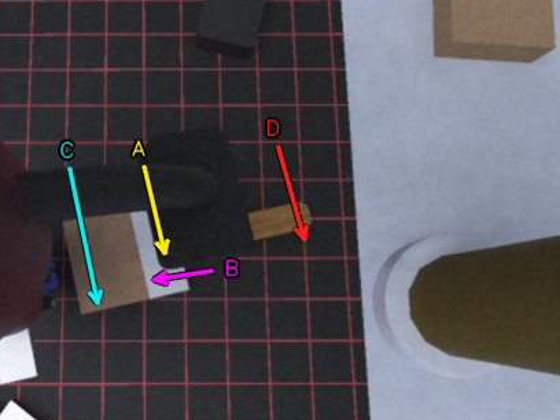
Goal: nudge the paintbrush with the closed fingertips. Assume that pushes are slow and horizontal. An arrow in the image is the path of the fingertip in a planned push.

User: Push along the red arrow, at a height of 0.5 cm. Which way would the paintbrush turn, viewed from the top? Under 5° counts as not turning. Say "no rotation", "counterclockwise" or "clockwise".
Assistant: clockwise
